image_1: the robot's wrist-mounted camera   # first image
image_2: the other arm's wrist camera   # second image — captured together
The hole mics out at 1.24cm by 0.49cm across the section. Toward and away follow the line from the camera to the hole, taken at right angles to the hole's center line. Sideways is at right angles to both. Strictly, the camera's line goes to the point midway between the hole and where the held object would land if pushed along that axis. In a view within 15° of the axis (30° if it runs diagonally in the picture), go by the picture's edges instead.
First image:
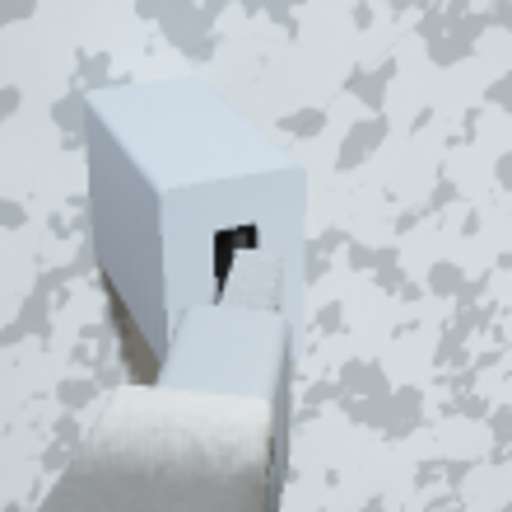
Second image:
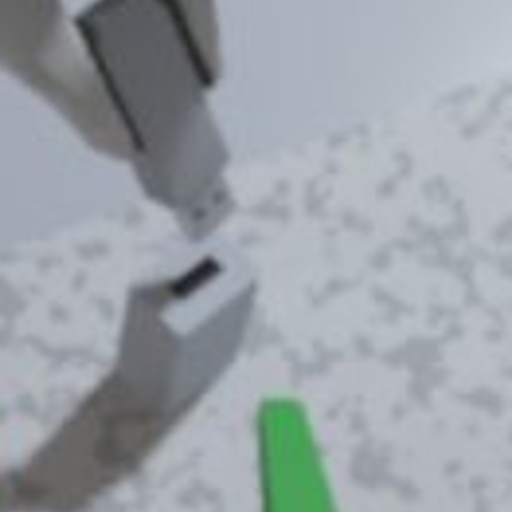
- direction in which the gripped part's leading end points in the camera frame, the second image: [0.38, 0.76, 0.52]
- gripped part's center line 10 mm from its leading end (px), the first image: [242, 368]
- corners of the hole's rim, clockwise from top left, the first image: [213, 231], [257, 222], [258, 324], [217, 334]
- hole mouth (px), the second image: [196, 277]
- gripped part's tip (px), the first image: [261, 300]
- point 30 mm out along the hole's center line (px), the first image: [362, 431]
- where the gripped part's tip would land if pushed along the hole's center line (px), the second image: [203, 259]
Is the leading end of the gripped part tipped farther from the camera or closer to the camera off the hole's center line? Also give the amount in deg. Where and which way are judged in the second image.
13° closer
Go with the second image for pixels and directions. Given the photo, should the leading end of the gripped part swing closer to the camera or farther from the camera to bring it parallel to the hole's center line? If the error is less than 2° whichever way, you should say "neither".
farther
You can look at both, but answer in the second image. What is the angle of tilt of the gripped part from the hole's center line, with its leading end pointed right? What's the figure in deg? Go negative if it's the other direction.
31
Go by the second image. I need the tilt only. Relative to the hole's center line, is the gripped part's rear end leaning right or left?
left
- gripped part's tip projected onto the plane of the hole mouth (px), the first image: [216, 246]
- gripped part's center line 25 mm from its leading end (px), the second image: [165, 125]
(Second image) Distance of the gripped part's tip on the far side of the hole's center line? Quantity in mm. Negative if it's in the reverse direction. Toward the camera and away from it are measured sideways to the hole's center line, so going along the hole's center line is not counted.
5
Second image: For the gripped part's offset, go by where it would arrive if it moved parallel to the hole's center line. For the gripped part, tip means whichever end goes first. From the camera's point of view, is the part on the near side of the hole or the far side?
The far side.
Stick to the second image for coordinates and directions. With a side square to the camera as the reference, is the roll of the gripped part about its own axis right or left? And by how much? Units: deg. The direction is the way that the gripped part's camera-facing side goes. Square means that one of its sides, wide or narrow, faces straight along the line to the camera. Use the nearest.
28° right
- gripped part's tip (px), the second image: [211, 224]
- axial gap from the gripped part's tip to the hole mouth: 13 mm
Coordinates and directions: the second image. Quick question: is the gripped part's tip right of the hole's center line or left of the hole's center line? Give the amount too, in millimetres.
1 mm right
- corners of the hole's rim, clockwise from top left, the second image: [165, 286], [209, 253], [226, 269], [182, 302]
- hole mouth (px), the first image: [236, 279]
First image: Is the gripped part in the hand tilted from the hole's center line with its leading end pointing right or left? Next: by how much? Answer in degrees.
31° right
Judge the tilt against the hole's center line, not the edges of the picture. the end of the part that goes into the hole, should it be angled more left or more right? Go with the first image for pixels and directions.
left
